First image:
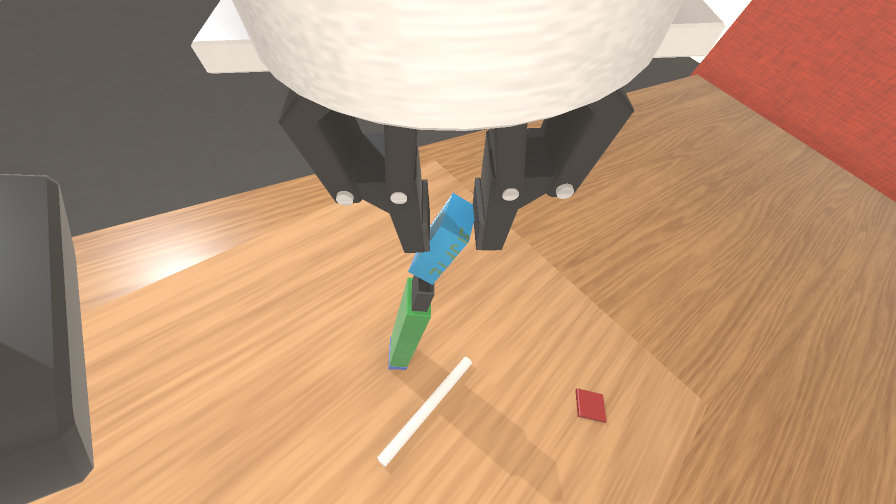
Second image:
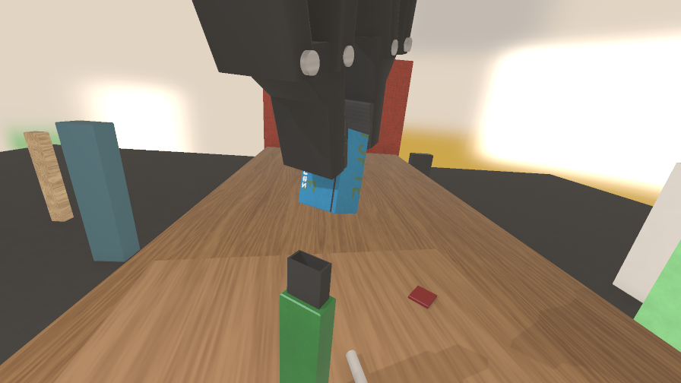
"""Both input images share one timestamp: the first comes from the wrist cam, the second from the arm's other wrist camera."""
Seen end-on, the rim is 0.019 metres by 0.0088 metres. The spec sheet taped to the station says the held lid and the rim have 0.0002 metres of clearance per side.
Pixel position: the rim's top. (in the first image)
[425, 277]

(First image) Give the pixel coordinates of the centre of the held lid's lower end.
[426, 260]

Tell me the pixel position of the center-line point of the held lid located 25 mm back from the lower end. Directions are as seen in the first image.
[455, 222]

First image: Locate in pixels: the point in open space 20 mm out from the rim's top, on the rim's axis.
[433, 256]

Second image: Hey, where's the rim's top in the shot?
[309, 260]

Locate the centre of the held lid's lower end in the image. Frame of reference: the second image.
[326, 207]

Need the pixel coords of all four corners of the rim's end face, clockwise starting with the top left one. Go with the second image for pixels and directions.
[287, 257], [299, 249], [331, 263], [321, 272]

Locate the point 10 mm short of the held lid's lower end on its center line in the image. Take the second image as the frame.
[330, 182]

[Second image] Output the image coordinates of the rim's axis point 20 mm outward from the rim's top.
[311, 221]

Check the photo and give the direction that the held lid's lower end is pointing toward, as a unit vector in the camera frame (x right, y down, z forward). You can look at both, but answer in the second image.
[-0.14, 0.99, 0.09]

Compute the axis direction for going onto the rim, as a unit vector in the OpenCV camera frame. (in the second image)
[-0.07, 0.94, 0.33]

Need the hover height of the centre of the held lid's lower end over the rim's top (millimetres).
31 mm

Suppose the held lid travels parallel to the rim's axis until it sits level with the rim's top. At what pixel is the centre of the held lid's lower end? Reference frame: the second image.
[322, 275]

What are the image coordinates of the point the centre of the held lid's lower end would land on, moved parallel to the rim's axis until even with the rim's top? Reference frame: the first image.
[414, 295]

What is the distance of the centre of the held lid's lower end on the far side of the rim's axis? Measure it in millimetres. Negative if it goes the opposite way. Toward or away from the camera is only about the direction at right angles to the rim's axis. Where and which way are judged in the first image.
-12

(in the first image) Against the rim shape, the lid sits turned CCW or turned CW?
CW

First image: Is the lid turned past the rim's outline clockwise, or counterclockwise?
clockwise

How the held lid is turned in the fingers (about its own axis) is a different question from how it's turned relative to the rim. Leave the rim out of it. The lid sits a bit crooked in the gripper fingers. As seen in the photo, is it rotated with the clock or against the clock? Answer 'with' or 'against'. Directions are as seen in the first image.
with

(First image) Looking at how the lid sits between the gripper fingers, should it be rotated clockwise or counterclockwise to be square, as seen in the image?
Counterclockwise

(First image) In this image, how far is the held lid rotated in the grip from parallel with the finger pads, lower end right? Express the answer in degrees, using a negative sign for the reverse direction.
-29

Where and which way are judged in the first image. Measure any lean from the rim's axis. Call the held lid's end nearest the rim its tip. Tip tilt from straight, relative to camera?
8° toward the camera.

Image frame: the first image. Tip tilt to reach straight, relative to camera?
8° away from the camera.

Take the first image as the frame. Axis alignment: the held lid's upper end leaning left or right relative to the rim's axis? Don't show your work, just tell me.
right

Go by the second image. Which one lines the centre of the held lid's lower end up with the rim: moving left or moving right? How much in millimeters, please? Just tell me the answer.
left, 6 mm
